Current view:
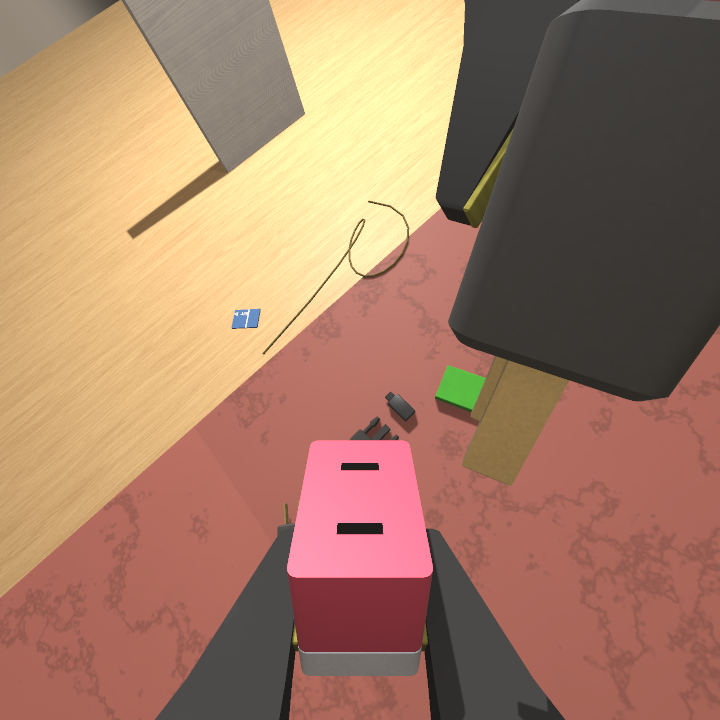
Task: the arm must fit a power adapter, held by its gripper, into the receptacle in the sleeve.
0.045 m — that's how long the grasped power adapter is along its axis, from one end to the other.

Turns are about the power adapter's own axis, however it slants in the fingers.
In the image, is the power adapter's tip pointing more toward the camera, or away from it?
Away
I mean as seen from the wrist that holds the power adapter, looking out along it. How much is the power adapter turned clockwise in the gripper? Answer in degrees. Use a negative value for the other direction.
-26
